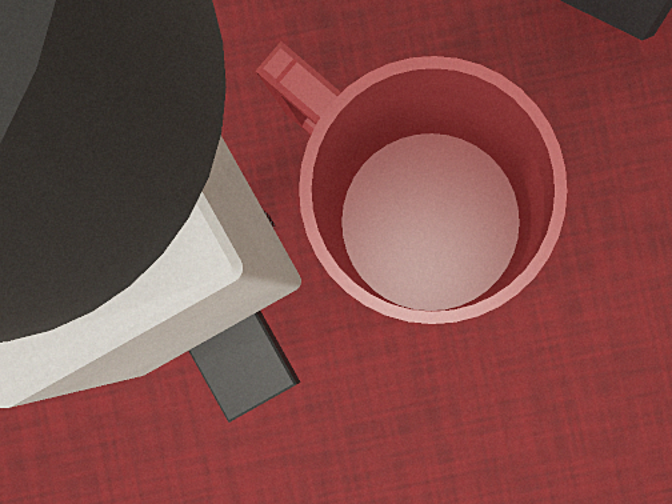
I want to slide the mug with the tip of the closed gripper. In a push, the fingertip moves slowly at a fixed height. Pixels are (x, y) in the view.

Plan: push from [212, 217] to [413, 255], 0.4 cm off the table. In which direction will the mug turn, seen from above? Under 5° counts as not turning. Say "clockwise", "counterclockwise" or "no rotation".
counterclockwise

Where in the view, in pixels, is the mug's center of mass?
[418, 200]

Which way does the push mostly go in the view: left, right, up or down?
right
